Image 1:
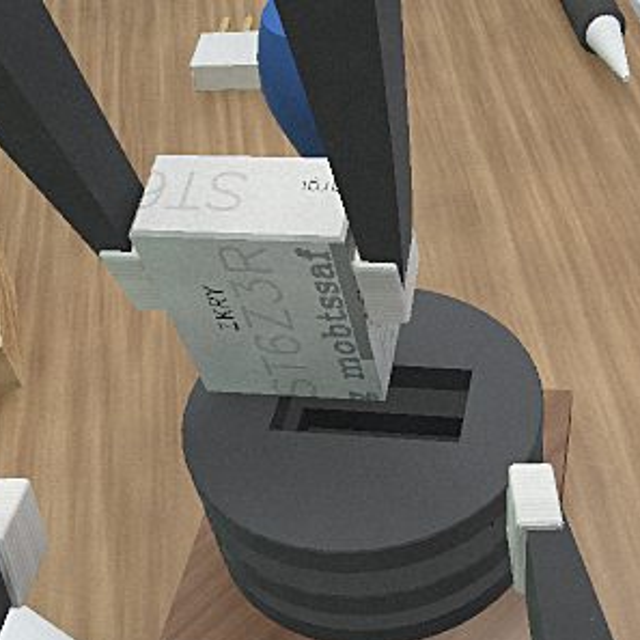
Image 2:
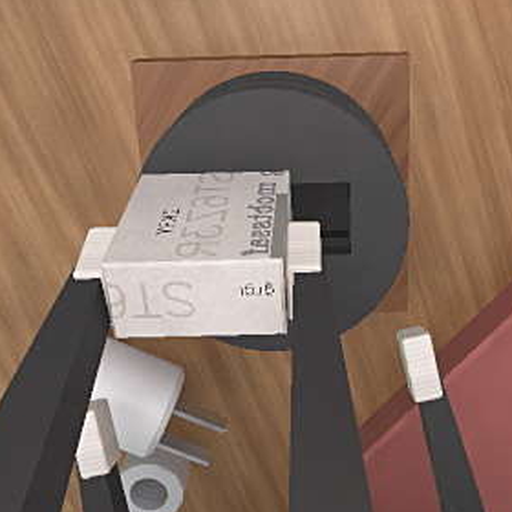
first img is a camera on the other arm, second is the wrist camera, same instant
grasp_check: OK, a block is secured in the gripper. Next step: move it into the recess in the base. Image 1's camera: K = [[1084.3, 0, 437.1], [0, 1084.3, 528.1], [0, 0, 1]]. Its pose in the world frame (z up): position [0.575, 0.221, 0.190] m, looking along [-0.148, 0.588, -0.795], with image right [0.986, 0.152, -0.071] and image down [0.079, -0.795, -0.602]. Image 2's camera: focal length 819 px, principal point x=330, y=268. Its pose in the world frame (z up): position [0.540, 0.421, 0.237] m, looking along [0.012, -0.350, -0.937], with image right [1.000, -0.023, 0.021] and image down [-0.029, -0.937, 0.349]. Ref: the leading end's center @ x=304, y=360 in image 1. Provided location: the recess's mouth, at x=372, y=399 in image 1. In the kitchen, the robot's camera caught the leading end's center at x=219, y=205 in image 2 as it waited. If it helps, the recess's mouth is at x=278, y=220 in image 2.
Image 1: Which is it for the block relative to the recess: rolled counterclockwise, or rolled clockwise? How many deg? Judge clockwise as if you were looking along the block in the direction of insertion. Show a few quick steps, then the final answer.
Across its leading end, its midline runs from x=221, y=356 to x=389, y=364
Matched to the recess, that would run from x=221, y=356 to x=389, y=364
So it's rolled about 0°
So: 0°
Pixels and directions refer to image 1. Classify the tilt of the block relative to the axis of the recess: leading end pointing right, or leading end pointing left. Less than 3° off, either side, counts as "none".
Right
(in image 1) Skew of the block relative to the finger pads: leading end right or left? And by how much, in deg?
1° right
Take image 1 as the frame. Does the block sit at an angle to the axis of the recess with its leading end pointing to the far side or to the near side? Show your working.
Leading end at x=304, y=360
30 mm back along its center line: x=266, y=253
If it were straight, that would be at x=275, y=233
The difference has a component of 16.6 px to the near side
At about 3.66 px/mm, that's 16.6 / 3.66 = 4.5 mm
Its back end leans asin(4.5 / 30) = 9° that way, so its leading end points to the far side
So: Far side
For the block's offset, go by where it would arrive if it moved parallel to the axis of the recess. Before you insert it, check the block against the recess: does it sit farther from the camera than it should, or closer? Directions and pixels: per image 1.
Farther
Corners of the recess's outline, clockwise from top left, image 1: x=291, y=359, x=472, y=369, x=459, y=442, x=268, y=429
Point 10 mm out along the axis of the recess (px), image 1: x=365, y=361
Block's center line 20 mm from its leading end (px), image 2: x=209, y=244
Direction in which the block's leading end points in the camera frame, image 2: [-0.01, -0.50, 0.87]
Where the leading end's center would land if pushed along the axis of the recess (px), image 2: x=220, y=200
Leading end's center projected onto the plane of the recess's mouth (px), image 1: x=307, y=374
